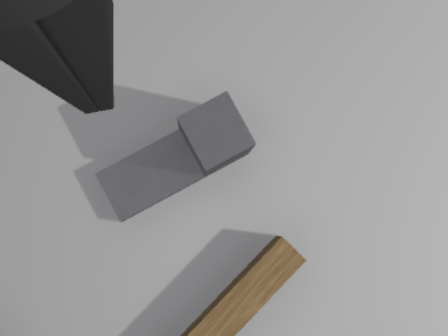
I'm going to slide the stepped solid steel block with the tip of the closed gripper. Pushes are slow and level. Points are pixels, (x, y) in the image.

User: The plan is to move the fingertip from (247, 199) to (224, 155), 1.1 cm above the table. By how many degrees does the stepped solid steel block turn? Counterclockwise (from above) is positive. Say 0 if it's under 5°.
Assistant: 19
